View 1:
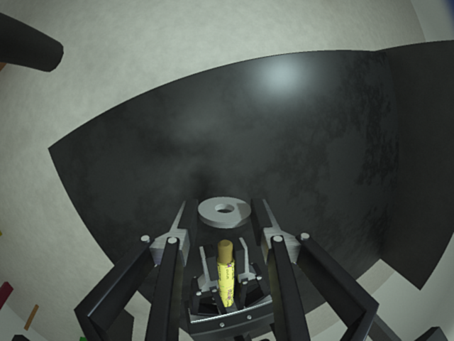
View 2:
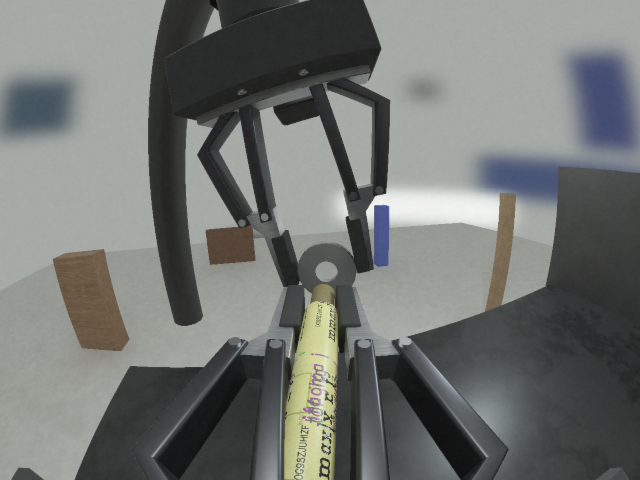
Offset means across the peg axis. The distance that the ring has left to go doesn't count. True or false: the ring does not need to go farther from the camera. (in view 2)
True
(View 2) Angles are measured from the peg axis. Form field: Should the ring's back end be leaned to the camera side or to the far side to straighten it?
The back end should be leaned 3° to the camera side.
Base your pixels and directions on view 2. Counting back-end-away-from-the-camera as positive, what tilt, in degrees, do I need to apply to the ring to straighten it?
-3 degrees
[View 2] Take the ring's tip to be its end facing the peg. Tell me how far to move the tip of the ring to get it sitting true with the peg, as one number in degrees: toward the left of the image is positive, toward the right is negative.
-4°
